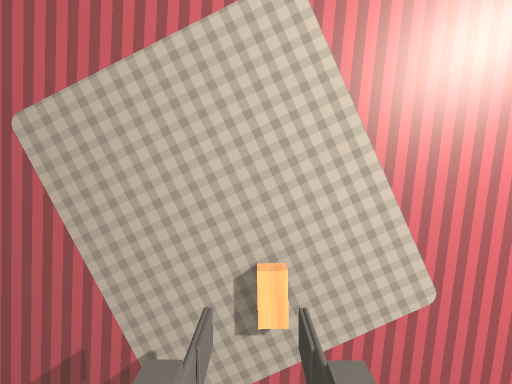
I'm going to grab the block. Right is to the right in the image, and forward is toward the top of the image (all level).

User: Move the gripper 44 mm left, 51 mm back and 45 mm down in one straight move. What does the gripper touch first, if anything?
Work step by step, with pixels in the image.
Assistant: Path of the gripper's tip: [255, 326] to [194, 359]
Height above the table: 93 mm to 49 mm
Nothing is in the way.
Answer: Nothing

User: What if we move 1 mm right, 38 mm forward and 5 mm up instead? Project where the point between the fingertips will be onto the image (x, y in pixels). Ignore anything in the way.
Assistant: [256, 262]

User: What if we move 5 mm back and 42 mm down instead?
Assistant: [256, 299]

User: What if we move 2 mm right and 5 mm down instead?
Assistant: [258, 321]

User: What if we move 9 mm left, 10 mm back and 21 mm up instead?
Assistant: [236, 371]
